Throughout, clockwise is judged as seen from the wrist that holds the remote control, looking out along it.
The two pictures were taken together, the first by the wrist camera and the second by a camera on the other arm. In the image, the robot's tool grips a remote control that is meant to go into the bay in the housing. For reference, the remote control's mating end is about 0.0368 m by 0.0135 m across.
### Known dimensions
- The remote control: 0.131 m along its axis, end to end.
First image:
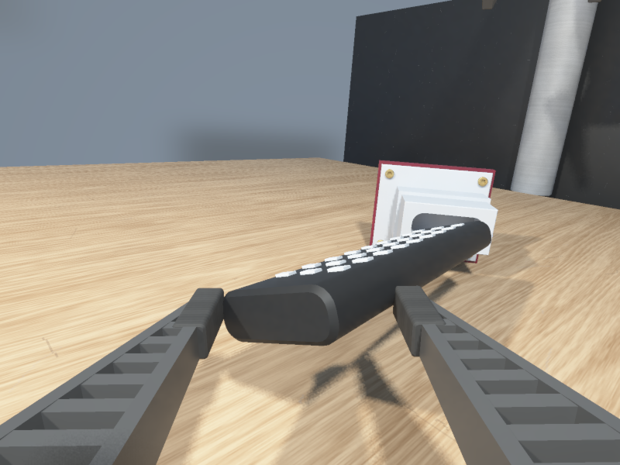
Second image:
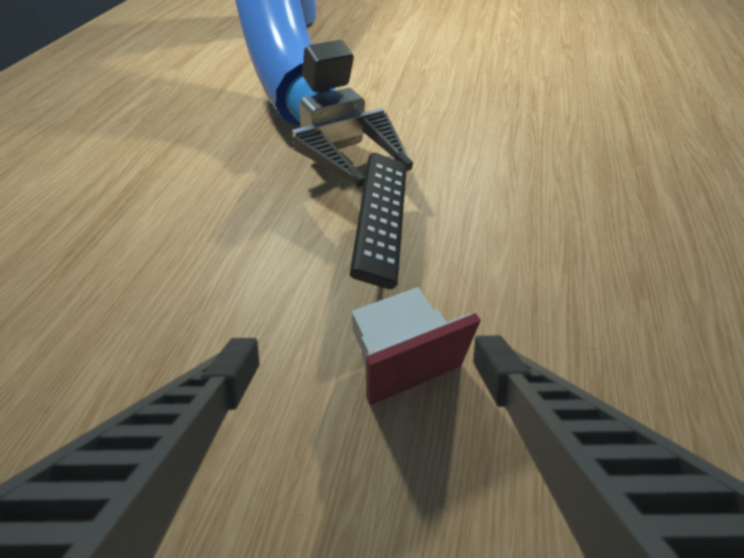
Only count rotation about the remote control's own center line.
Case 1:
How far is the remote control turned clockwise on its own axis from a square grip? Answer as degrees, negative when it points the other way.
-13
